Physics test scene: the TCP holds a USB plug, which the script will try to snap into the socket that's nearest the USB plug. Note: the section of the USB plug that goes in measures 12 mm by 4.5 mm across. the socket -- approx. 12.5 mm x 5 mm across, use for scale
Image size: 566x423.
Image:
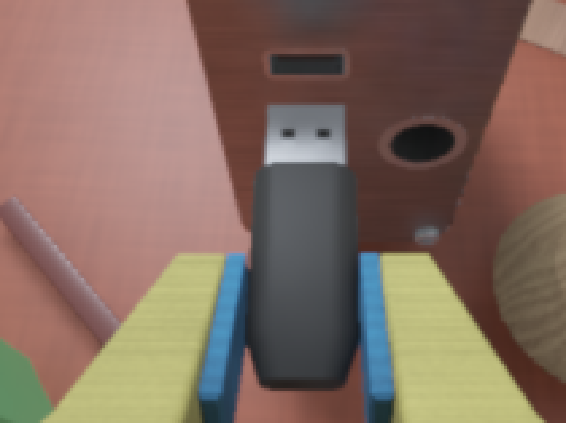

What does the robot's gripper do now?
It's lined up and straight, so slide it straight in.

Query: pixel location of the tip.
(306,113)

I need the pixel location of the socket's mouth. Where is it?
(307,64)

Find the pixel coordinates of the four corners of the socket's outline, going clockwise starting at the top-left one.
(268,54), (345,54), (344,75), (270,75)

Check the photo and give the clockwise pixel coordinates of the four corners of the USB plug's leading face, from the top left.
(267,103), (345,103), (344,121), (269,121)

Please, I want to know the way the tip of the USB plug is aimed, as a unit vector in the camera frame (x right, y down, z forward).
[0.00, -0.89, 0.46]

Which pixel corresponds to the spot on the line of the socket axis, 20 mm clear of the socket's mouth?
(305,166)

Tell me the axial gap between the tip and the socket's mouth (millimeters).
10.0 mm

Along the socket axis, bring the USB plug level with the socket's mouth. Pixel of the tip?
(307,64)
